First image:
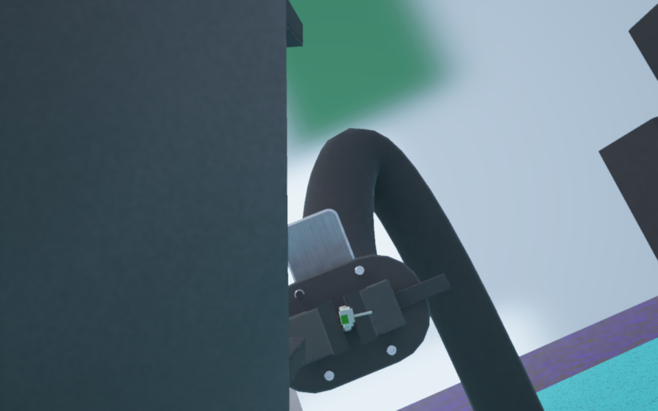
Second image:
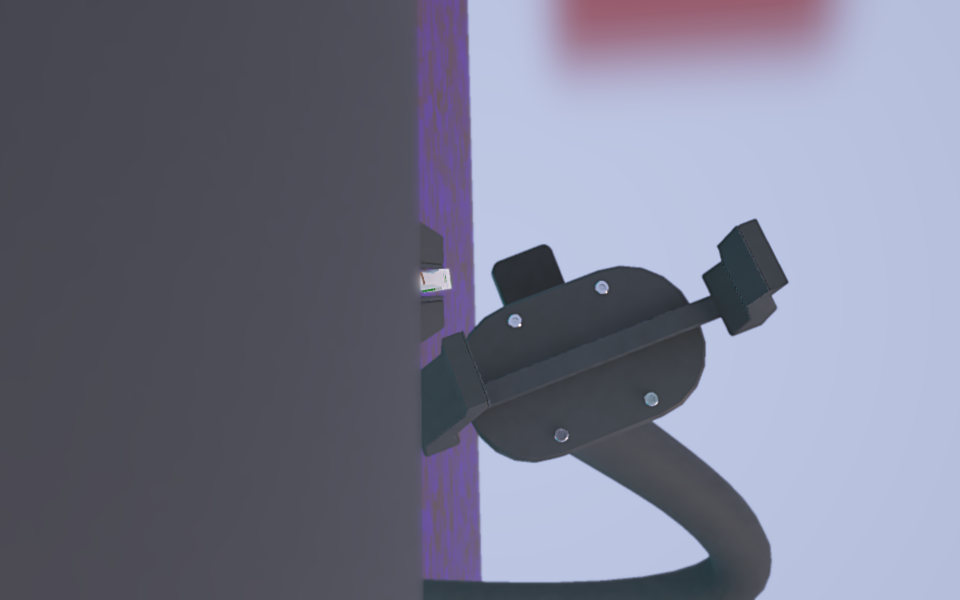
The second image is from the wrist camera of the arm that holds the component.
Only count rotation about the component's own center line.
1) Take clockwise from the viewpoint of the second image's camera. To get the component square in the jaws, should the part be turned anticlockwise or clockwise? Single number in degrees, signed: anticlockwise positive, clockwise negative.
-9
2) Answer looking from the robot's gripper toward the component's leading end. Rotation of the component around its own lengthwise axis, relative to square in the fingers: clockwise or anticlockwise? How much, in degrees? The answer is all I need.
anticlockwise, 9°
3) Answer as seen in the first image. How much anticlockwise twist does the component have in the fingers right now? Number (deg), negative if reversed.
-9
